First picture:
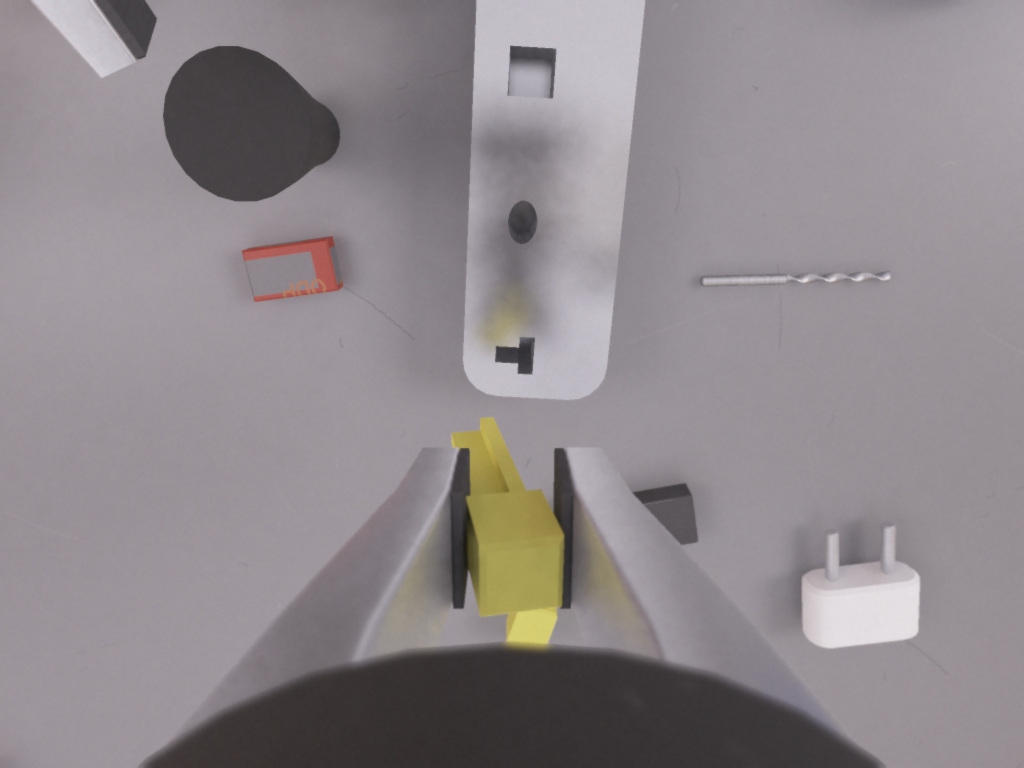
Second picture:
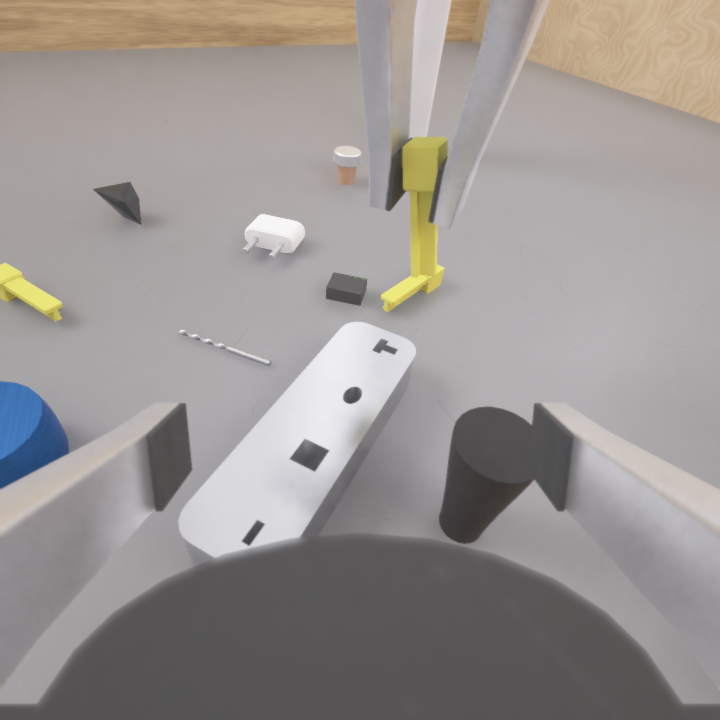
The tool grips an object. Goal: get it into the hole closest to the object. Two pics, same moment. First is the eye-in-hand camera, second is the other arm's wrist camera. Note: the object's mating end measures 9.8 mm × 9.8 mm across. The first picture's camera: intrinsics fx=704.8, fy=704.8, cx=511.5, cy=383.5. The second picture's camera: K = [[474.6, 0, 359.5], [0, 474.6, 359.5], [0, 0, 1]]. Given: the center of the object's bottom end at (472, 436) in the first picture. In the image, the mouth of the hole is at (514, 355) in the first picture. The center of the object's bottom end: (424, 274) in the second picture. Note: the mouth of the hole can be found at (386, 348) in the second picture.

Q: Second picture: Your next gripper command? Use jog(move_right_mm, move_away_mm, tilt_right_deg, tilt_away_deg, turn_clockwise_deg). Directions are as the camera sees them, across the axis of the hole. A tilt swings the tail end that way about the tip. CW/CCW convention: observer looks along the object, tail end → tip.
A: jog(-11.2, -5.1, 11, -5, 3)
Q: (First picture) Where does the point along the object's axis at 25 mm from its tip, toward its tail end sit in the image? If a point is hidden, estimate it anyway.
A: (490, 488)
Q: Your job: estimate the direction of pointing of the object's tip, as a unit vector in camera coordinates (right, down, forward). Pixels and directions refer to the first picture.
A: [-0.20, -0.34, 0.92]
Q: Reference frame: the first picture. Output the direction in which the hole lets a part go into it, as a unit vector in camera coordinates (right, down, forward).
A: [0.00, -0.31, 0.95]
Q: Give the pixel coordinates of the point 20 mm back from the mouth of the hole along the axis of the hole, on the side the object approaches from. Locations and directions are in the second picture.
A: (391, 317)
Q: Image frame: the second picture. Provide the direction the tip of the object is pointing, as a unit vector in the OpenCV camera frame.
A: [0.08, 0.80, 0.60]
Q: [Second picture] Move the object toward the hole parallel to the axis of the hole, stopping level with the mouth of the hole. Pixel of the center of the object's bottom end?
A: (409, 345)
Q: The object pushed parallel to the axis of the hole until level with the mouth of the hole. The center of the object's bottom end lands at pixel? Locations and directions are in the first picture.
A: (480, 379)
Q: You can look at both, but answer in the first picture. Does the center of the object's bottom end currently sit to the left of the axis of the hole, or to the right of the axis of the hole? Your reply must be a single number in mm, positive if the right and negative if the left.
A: -9.1
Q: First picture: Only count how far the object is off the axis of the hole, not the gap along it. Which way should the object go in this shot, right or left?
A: It should go right.
